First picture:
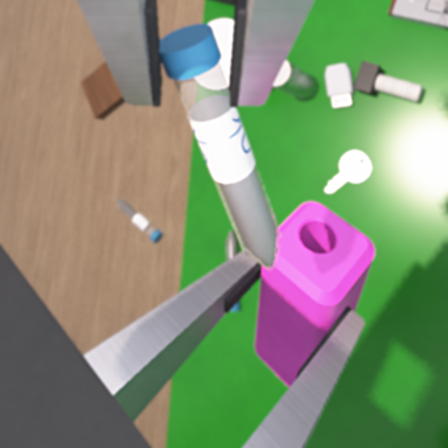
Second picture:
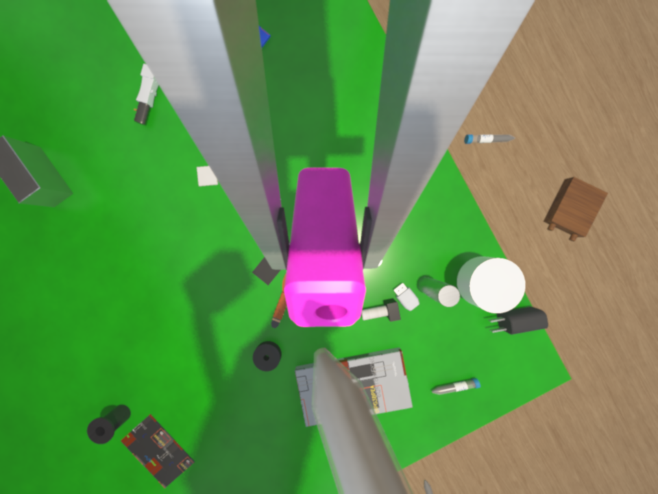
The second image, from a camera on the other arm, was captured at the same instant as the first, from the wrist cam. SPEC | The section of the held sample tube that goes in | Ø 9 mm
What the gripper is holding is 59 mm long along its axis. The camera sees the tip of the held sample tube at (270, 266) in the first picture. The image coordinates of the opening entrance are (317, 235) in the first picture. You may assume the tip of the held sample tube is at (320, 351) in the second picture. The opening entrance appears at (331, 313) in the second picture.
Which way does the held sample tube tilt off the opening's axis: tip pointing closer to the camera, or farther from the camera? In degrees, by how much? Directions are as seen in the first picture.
7° closer

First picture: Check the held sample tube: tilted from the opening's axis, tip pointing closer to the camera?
yes

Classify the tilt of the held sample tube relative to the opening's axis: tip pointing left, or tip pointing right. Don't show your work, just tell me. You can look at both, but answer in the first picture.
right

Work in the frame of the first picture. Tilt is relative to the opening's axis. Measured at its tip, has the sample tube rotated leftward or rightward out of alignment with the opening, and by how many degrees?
Rightward, 20°

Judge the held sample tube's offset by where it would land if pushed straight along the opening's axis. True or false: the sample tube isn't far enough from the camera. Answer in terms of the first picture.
True

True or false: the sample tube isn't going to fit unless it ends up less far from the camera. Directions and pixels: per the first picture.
False

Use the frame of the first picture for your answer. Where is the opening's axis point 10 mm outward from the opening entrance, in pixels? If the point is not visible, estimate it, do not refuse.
(322, 214)

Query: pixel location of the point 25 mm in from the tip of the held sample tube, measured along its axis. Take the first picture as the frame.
(238, 181)

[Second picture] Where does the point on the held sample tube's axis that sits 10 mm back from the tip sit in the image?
(342, 407)

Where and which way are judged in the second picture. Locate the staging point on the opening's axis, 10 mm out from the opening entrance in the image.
(332, 344)

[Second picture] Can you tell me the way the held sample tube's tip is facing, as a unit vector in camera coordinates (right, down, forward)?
[-0.38, -0.63, 0.67]

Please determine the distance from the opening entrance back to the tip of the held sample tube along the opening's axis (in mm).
22.6

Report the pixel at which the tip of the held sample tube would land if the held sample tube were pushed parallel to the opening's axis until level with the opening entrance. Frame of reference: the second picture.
(320, 259)

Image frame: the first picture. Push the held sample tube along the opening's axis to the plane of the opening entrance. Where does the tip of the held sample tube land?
(265, 313)
